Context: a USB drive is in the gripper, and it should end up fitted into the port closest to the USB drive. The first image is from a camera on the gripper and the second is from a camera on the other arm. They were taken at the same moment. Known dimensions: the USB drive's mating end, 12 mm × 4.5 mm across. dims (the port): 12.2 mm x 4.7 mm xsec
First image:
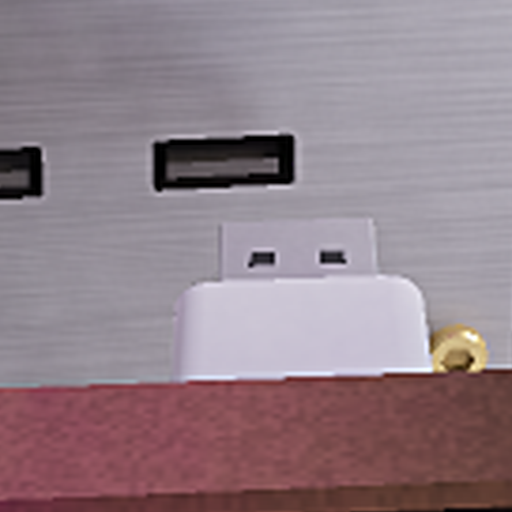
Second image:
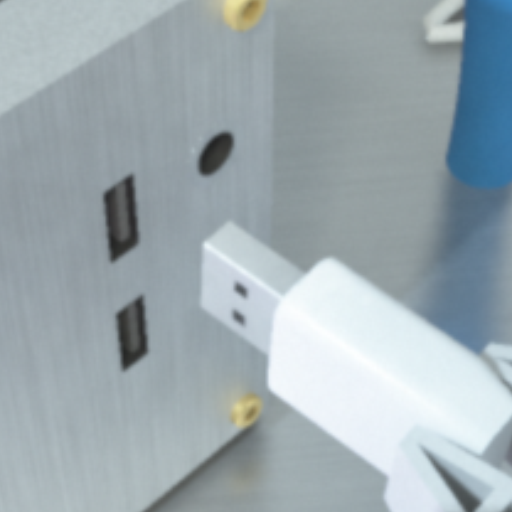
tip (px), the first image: x=296, y=242
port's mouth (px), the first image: x=224, y=162
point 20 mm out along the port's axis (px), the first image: x=243, y=272
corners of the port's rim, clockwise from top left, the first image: x=151, y=141, x=295, y=133, x=295, y=183, x=153, y=191
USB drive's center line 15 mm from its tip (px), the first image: x=300, y=355
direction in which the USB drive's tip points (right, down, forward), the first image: [-0.03, -0.44, 0.90]
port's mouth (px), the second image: x=121, y=219
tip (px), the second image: x=213, y=263
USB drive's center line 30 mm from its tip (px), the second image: x=430, y=416
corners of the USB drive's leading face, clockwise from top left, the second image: x=201, y=242, x=228, y=218, x=225, y=283, x=199, y=307
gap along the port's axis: 15.6 mm
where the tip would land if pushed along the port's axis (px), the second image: x=119, y=192
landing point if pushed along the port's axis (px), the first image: x=277, y=159
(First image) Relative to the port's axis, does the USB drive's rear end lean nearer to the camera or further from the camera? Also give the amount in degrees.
further, 4°
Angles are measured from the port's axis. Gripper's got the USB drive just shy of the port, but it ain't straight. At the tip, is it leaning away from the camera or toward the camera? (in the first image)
Toward
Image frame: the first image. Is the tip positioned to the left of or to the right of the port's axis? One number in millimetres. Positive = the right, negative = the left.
4.5
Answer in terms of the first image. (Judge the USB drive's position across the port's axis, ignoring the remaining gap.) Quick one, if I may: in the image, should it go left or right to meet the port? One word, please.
left
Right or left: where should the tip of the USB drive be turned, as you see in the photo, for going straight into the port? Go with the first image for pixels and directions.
left
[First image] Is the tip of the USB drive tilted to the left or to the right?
The tip is tilted to the right.
